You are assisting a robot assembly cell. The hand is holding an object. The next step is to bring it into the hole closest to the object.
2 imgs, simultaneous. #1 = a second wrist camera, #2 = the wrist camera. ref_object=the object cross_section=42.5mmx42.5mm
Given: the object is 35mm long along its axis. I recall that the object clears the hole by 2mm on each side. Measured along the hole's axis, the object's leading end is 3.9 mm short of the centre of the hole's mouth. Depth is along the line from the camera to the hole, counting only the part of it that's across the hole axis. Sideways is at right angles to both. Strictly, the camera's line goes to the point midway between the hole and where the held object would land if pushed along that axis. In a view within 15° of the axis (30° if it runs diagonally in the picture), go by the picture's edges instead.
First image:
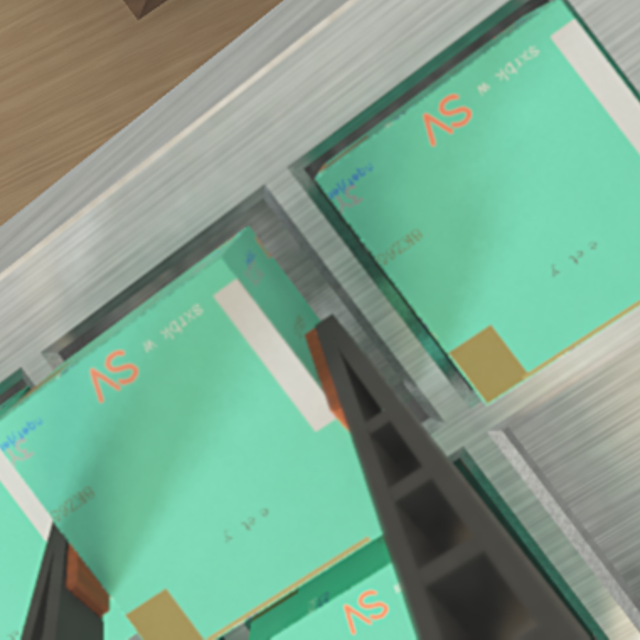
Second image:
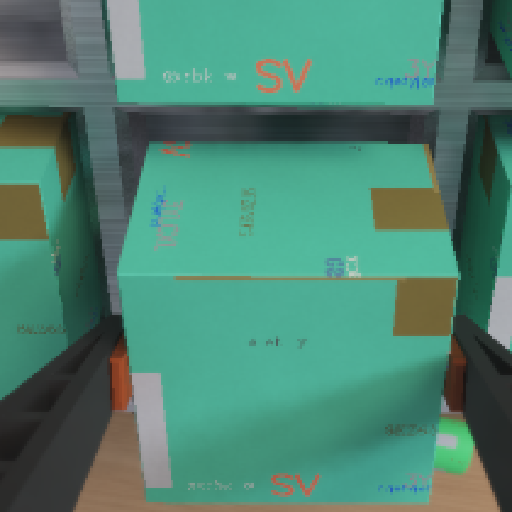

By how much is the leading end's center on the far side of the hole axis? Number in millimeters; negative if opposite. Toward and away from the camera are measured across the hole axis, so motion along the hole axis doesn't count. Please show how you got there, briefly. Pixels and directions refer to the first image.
The first image: leading end at (224, 399), hole at (236, 387)
The second image: leading end at (288, 256), hole at (277, 243)
Let g be the gap along the axis, d the offset away from the first image's camera, and s the offset to the right in the first image
s ≈ -0.9 mm
In the first image it looks 2.7 mm out along the axis: 0.29 g + 0.96 d + 0.01 s = 2.7
In the second image it looks 2.1 mm out along the axis: 0.56 g - 0.42 d - 0.71 s = 2.1
Solving: g = 3.9 mm, d = 1.7 mm
So: 1.7
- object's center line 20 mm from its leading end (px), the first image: (207, 436)
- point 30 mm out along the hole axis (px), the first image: (211, 442)
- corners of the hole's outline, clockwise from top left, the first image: (54, 355), (262, 199), (430, 421), (211, 564)
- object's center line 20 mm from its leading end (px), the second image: (288, 333)
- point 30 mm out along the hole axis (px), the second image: (274, 359)
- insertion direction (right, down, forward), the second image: [0.00, -0.60, 0.80]
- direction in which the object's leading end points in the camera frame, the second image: [0.00, -0.60, 0.80]
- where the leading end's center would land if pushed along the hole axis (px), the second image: (288, 243)
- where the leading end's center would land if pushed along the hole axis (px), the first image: (227, 393)
